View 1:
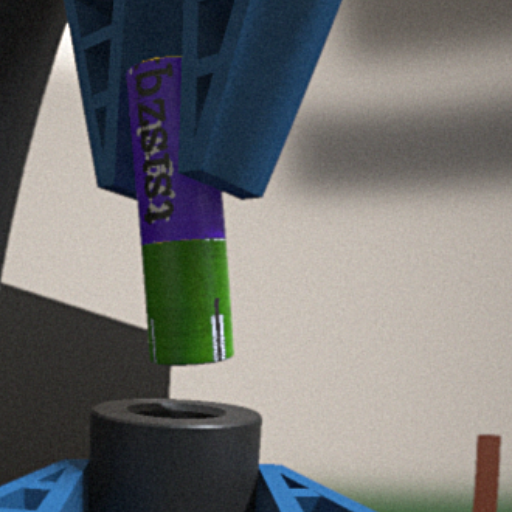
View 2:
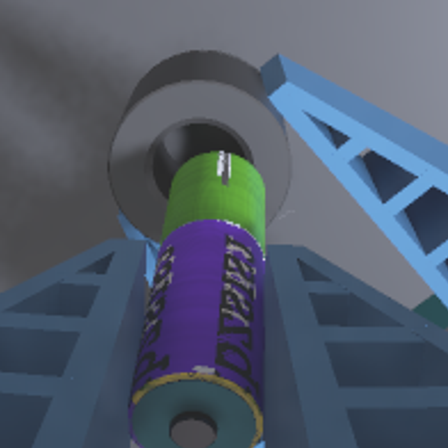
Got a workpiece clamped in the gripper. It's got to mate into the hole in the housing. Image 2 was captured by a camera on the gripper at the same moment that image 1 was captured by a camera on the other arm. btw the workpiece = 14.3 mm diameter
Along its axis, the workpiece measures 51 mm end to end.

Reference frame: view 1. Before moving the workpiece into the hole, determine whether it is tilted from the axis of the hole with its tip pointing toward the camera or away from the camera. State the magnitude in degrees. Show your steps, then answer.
If it were straight, the workpiece would be seen about 86° from end-on
It's seen about 81° from end-on
Its tail end leans 86 - 81 = 5° toward the camera, so its tip points away from the camera
So: 5 degrees away

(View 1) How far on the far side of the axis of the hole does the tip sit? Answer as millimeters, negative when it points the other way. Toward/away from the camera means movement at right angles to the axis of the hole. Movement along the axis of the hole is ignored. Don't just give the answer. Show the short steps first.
View 1: tip at (192,359), hole at (176,410)
View 2: tip at (218,193), hole at (199,170)
Let g be the gap along the axis, d the offset away from view 1's camera, and s the offset to the right in view 1
s ≈ 2.3 mm
In view 1 it looks 8.7 mm out along the axis: 0.99 g + 0.15 d = 8.7
In view 2 it looks 3.2 mm across the axis (right is positive): -0.72 d + 0.7 s = 3.2
Solving: g = 9.1 mm, d = -2.2 mm
So: -2.2

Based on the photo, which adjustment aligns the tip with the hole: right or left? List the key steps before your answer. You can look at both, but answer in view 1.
Tip at (192,359), hole at (176,410)
Gap along the axis ≈ 9.2 mm
Pushed straight in, it lands at (189,412)
Its miss has a component of 13.2 px right
Scale that way ≈ 5.79 px/mm
Offset = 13.2 / 5.79 = 2.3 mm
So: left

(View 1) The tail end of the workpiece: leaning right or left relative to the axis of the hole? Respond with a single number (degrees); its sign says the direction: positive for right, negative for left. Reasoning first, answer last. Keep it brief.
Tip at (192,359)
50 mm back along its center line: (167,69)
If it were straight, that would be at (199,77)
The difference has a component of 31.7 px left
At about 5.74 px/mm, that's 31.7 / 5.74 = 5.5 mm
Its tail end leans asin(5.5 / 50) = 6° that way, so its tip points right
So: -6

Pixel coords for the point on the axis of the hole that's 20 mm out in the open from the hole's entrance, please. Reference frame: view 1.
(181,295)

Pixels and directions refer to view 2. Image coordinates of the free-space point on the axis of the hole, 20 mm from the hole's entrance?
(193,219)

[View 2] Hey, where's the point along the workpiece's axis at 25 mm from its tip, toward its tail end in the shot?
(208,288)

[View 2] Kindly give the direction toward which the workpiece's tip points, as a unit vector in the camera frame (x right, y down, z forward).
[0.12, -0.37, 0.92]

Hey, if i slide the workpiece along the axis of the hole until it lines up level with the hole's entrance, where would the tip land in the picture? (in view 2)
(219,172)

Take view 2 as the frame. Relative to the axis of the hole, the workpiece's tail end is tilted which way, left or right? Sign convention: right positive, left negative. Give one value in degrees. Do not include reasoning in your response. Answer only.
-1
